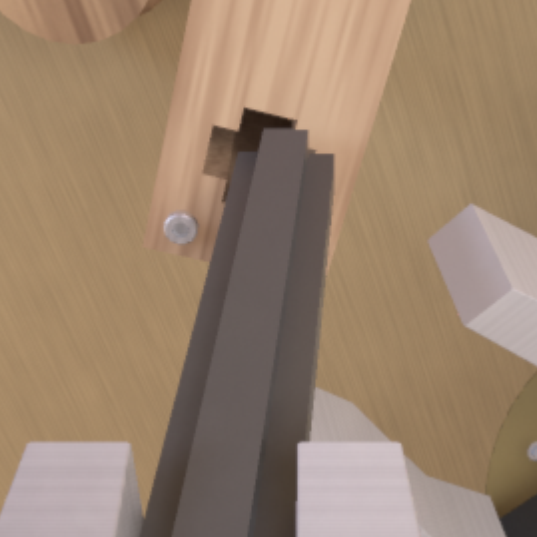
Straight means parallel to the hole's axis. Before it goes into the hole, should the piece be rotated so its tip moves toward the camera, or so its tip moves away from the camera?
It should be rotated so its tip moves away from the camera.

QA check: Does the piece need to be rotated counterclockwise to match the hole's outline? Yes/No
No

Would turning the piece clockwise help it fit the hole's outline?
Yes.

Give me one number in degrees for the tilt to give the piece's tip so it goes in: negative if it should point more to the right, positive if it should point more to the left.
+3°

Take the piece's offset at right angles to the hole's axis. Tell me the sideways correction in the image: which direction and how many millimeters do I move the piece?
Left, 4.5 mm

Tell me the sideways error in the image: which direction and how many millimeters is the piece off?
Right, 4.5 mm
